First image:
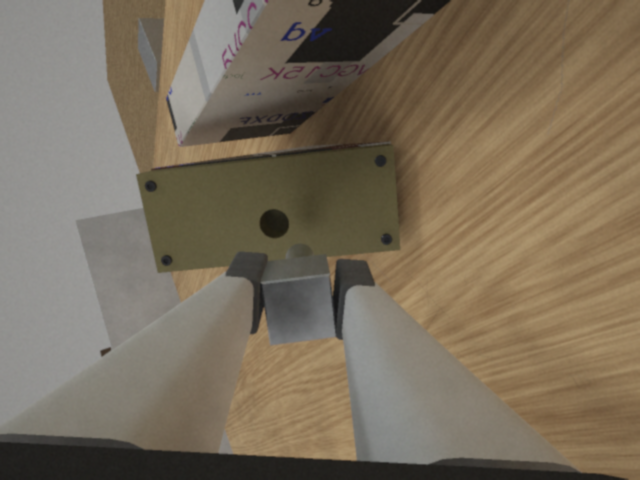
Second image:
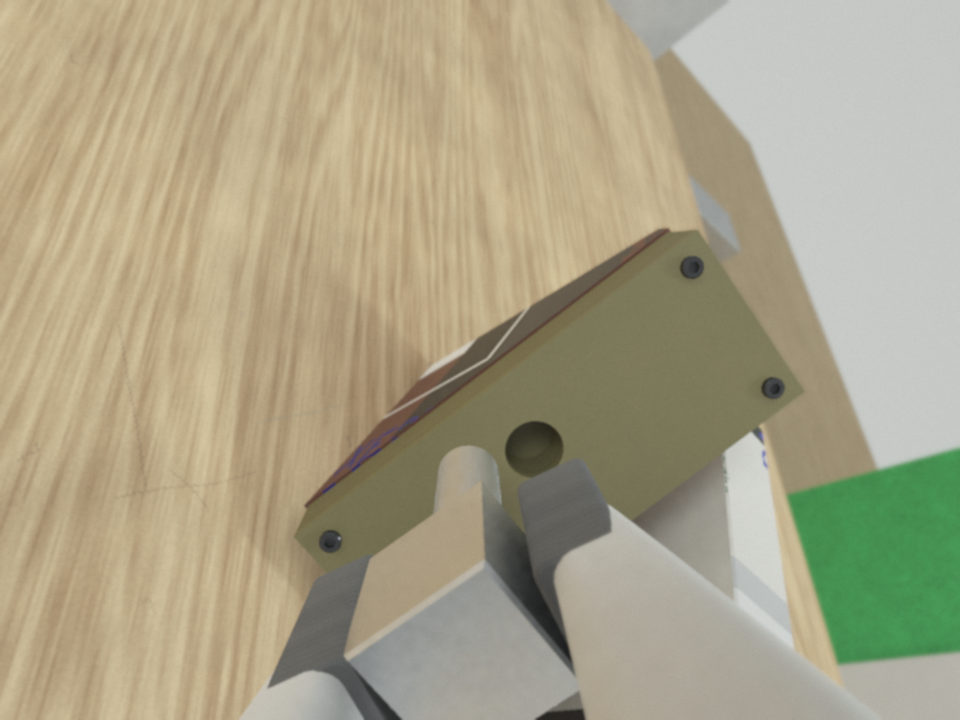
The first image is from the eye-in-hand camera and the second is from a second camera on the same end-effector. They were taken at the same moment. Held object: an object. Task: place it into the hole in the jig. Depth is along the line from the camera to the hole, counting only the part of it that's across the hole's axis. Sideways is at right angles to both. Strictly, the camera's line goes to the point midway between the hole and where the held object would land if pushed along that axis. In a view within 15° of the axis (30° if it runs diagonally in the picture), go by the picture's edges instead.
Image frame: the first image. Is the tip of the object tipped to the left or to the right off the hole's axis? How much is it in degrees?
Left, 4°

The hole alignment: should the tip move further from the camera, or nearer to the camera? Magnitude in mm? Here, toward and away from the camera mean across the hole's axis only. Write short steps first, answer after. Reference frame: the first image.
The first image: tip at (300, 257), hole at (274, 223)
The second image: tip at (468, 473), hole at (534, 449)
Let g be the gap along the axis, d the offset away from the first image's camera, and s the offset to the right in the first image
s ≈ 15.1 mm
In the first image it looks 5.1 mm out along the axis: 0.27 g + 0.95 d - 0.15 s = 5.1
In the second image it looks -1.9 mm out along the axis: 0.35 g - 0.86 d - 0.37 s = -1.9
Solving: g = 17.4 mm, d = 2.8 mm
Final answer: Nearer, 2.8 mm

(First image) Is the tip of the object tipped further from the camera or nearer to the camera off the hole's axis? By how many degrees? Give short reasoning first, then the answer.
Tip at (300, 257)
50 mm back along its center line: (299, 309)
If it were straight, that would be at (282, 312)
The difference has a component of 9.9 px nearer to the camera
At about 3.4 px/mm, that's 9.9 / 3.4 = 2.9 mm
Its rear end leans asin(2.9 / 50) = 3° that way, so its tip points further from the camera
Final answer: Further, 3°
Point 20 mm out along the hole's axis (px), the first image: (266, 235)
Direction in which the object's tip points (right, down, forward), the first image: [-0.04, -0.24, 0.97]
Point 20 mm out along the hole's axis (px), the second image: (552, 483)
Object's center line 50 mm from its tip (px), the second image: (466, 665)
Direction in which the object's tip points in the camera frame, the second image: [-0.02, -0.23, 0.97]
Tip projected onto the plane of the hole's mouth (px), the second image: (462, 445)
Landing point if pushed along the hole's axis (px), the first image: (304, 244)
